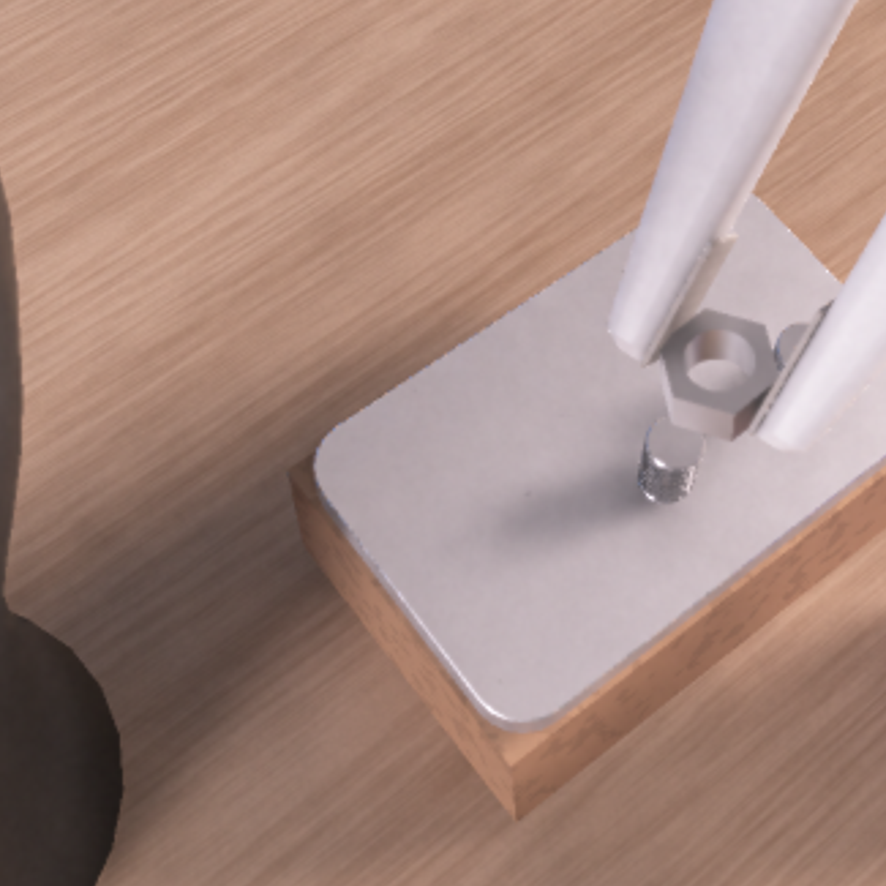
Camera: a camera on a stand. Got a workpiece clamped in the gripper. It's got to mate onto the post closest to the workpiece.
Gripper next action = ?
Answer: Swing the workpiece's rear end 6° to the right and 2° nearer to the camera, pivoting on its leading end. Shift the workpiece 3.2 mm to the left and 0.5 mm further from the camera. Then push it straight on.
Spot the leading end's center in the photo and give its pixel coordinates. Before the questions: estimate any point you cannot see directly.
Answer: (717, 389)
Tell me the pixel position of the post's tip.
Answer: (675, 441)
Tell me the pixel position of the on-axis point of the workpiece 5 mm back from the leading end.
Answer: (718, 368)
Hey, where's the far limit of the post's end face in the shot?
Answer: (682, 416)
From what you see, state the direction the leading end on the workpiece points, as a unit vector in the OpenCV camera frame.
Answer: [0.03, 0.57, 0.82]
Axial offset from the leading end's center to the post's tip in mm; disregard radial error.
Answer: 18.8 mm
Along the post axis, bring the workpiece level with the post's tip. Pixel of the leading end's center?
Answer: (698, 452)
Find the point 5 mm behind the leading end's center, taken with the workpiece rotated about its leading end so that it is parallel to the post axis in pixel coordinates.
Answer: (723, 370)
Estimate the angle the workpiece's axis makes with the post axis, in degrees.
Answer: 7°
